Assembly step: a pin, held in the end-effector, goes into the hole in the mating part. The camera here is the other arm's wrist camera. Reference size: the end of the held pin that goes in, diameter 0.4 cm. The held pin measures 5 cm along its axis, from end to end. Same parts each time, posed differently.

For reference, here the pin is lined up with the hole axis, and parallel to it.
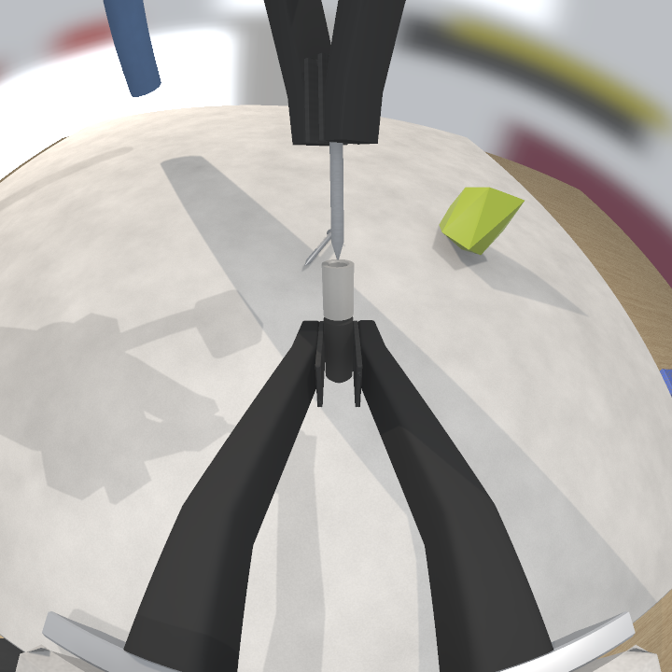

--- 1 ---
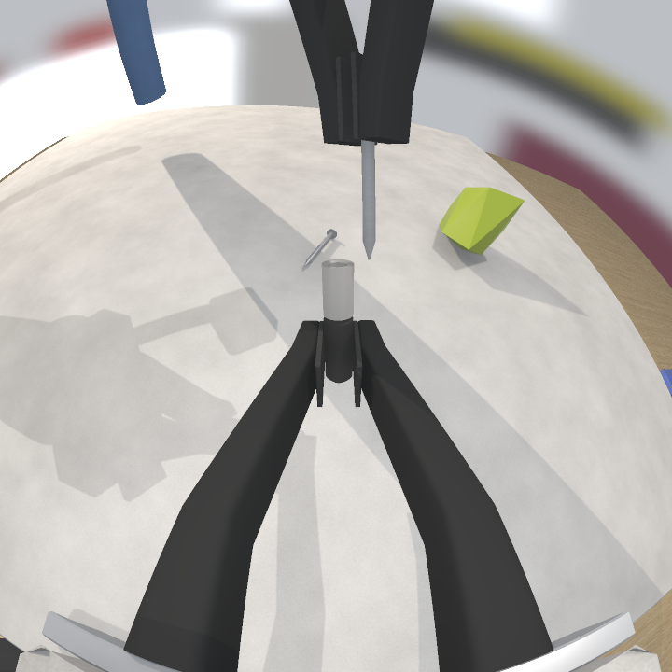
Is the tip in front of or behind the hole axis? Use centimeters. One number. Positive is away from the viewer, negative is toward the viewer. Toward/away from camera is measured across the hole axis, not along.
-0.07
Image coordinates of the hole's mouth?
(337, 263)

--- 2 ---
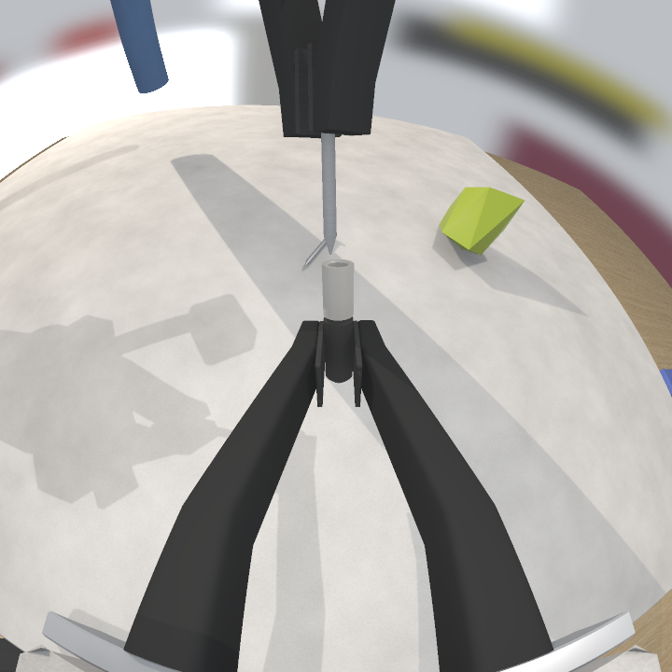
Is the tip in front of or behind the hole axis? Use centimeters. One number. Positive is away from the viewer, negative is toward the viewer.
-0.24
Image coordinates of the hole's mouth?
(337, 263)

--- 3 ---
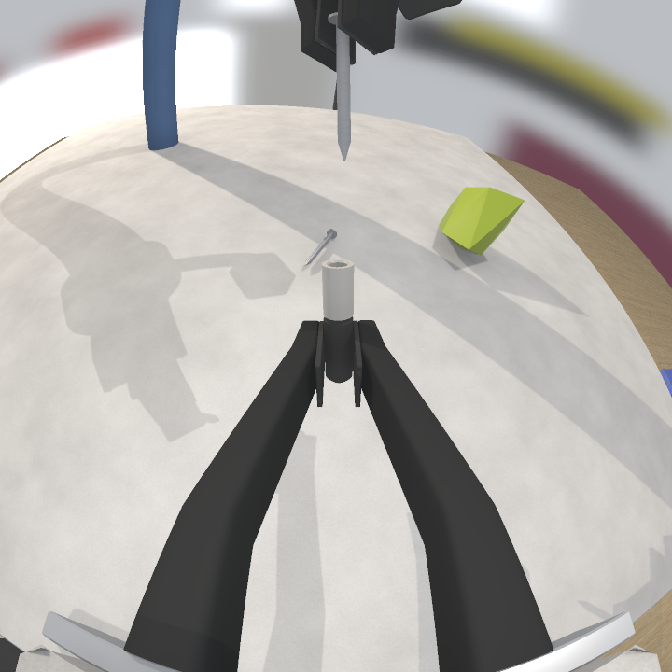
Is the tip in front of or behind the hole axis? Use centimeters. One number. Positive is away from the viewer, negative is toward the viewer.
+0.26
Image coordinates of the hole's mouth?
(337, 263)

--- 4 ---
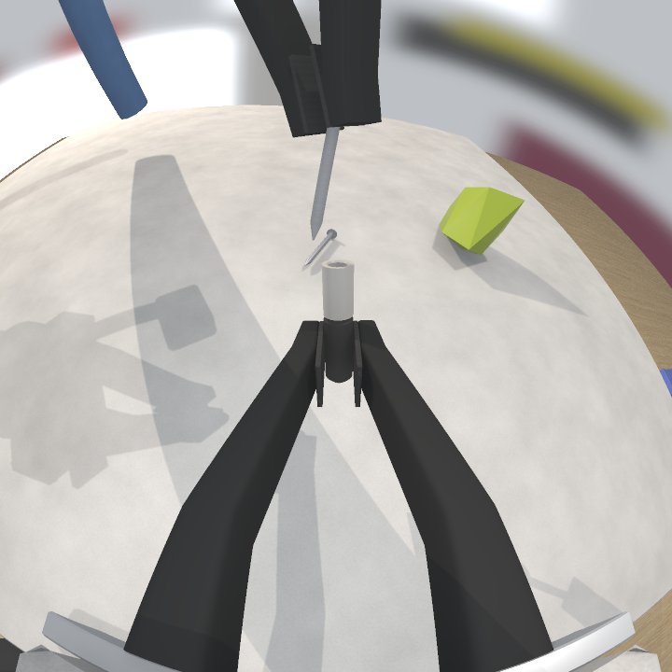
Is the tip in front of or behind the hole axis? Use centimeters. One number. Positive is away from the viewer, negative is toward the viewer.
+0.48
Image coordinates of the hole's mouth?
(337, 263)

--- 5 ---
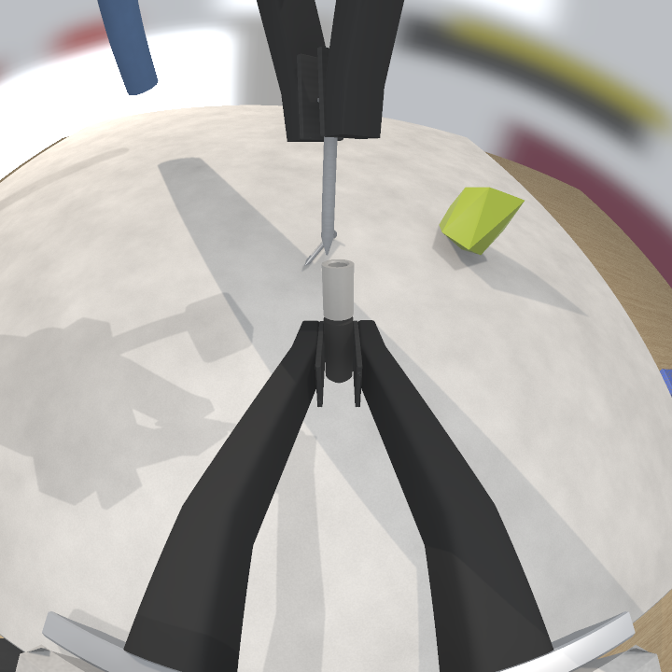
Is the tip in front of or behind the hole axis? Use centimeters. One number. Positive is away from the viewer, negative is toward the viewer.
+0.11
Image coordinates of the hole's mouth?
(337, 263)

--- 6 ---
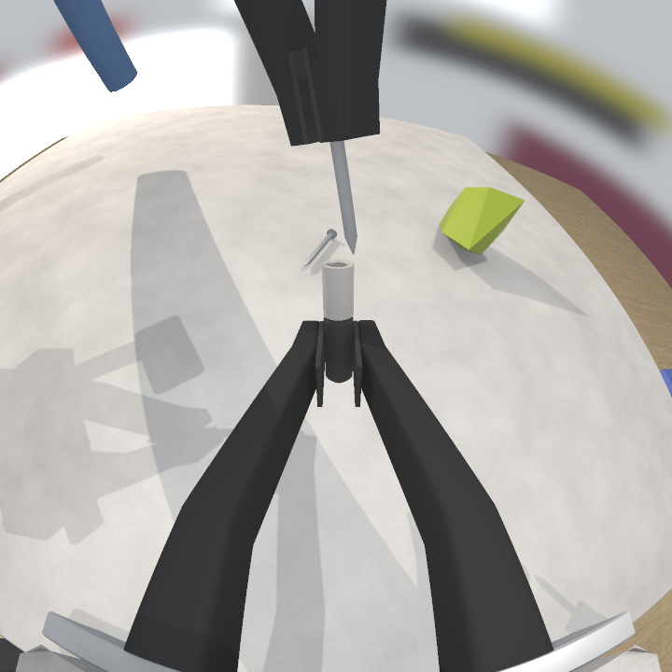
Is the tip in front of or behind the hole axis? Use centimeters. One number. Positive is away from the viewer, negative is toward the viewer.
+0.09
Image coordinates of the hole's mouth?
(337, 263)

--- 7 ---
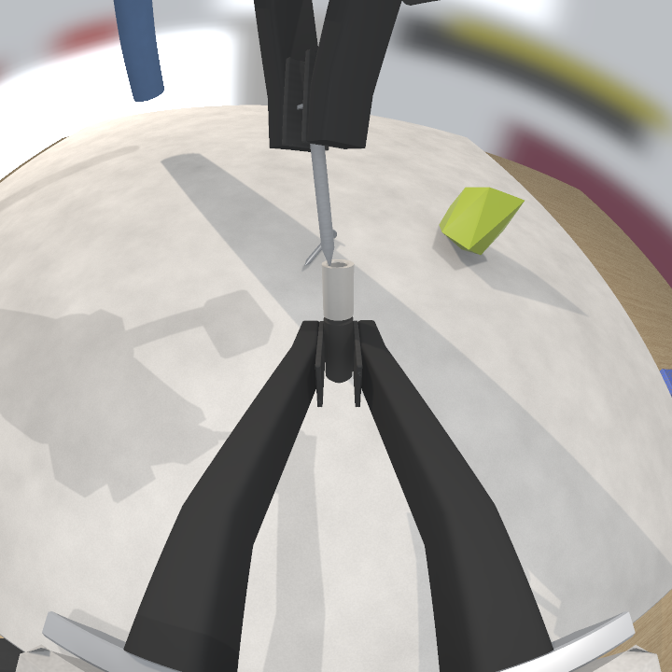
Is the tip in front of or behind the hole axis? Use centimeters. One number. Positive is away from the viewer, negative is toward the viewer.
-0.25
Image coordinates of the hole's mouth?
(337, 263)
